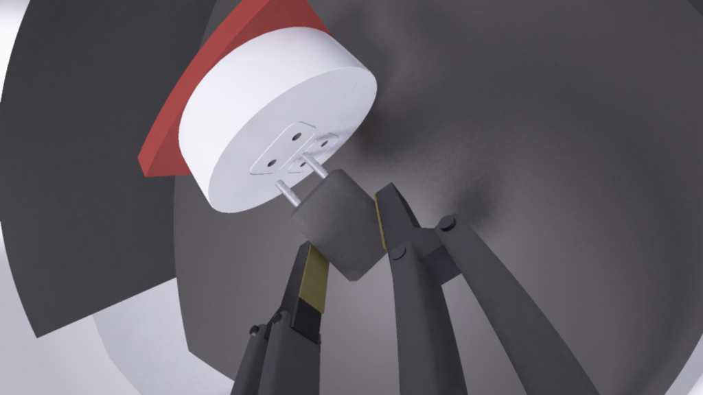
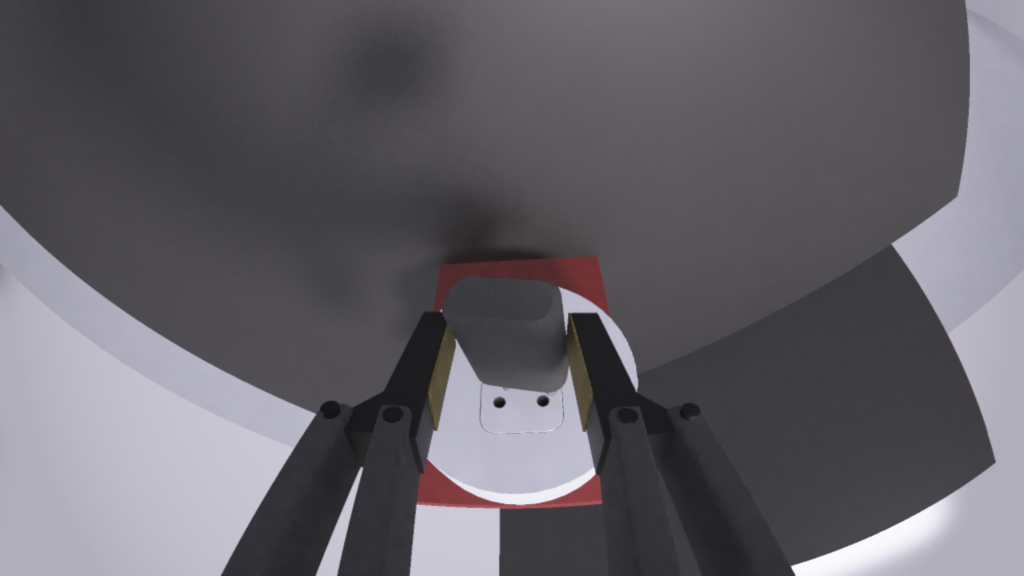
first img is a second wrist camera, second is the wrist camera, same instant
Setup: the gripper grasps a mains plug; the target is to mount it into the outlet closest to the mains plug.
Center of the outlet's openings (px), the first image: [283, 150]
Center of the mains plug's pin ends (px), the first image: [290, 168]
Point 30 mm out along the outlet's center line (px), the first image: [320, 196]
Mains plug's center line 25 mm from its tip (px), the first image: [324, 203]
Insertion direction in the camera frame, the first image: [-0.63, -0.77, 0.08]
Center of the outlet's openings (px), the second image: [521, 401]
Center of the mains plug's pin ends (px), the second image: [529, 389]
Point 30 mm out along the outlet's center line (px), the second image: [516, 370]
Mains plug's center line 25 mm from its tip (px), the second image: [519, 360]
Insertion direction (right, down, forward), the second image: [0.08, 0.65, 0.76]
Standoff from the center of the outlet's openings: 9 mm
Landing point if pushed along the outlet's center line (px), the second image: [529, 397]
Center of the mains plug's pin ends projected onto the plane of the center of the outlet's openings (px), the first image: [280, 155]

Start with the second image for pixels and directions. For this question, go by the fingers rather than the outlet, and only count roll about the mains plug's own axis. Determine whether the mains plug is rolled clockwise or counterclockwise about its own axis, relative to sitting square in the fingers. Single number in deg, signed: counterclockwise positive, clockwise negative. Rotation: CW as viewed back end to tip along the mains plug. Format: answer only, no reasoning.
-13

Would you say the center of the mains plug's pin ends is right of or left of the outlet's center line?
Right

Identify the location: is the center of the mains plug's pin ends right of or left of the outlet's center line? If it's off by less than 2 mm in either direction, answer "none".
Right

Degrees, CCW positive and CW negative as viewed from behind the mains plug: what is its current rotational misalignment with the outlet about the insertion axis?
-13°

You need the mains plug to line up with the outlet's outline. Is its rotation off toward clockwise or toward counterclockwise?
It's off toward clockwise.

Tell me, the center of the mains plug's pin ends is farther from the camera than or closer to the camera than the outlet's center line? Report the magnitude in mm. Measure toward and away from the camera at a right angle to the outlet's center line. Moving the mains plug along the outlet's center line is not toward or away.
2 mm farther

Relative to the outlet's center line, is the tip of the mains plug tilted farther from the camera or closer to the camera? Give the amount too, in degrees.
1° closer

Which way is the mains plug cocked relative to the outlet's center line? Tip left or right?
Right

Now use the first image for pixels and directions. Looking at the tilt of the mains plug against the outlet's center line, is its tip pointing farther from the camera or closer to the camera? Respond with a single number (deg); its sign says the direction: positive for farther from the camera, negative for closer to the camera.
2
